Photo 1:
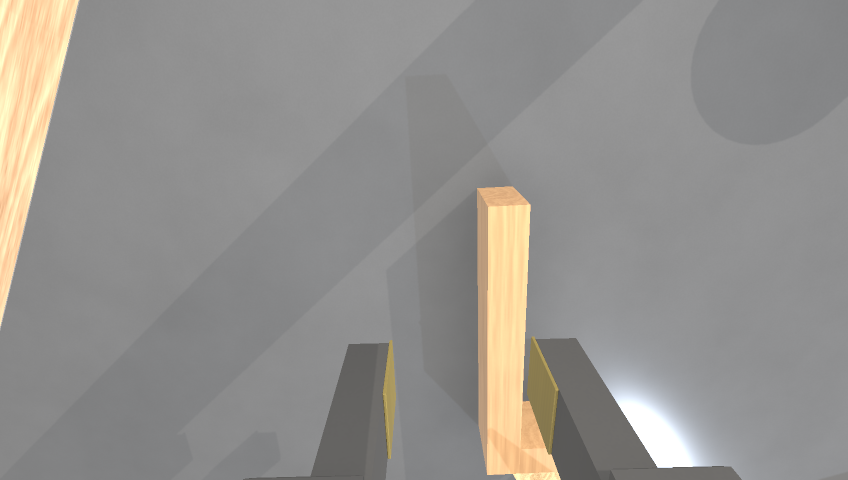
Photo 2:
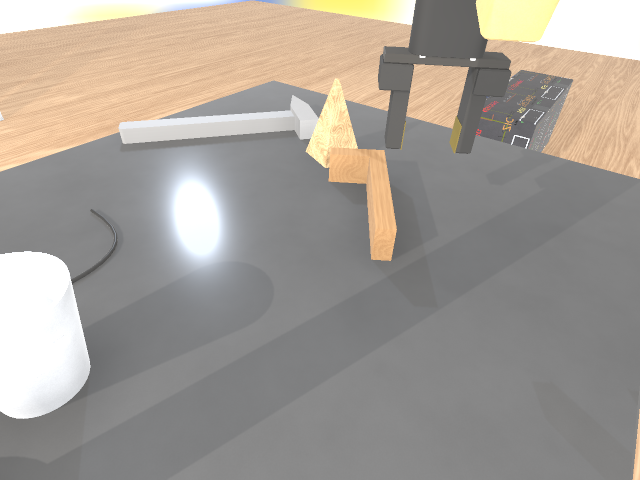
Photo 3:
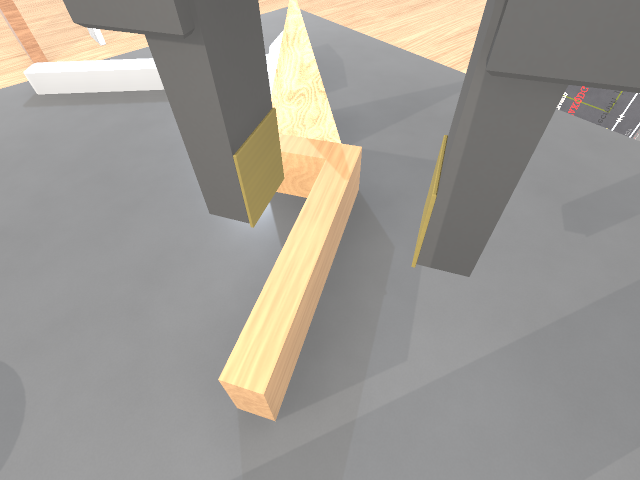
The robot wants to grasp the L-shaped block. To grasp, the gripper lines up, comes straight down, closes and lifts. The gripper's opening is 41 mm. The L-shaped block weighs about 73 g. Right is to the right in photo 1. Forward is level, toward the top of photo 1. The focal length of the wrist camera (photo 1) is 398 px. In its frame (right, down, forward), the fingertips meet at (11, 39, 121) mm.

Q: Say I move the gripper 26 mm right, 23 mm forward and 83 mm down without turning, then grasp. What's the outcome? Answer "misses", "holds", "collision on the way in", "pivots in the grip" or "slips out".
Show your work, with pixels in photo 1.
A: Open fingertips: (457, 216) and (542, 214)
Their height above the table: 13 mm
Way in: clear.
The fingers overlap it by 22 mm from their tips.
Width at the pads: 17 mm
Once gripped, the pads press on it head-on.
Weight: about 73 g
Center of mass: (511, 360), 81 mm horizontally from the middle of where it's gripped
The pads can hold that.
Answer: holds
